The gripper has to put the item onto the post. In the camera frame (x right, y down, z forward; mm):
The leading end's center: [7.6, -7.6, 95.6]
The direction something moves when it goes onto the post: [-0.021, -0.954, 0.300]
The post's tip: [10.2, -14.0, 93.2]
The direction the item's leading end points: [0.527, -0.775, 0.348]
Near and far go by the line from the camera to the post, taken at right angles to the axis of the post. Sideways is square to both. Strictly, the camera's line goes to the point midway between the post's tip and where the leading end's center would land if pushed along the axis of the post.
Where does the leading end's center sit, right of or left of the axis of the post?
left
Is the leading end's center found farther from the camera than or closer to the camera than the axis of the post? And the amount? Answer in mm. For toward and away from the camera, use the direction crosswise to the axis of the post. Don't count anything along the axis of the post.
3.9 mm farther
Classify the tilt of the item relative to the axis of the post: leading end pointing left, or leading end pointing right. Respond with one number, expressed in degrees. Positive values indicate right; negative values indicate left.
32
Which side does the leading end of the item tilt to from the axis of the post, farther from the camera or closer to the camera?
farther
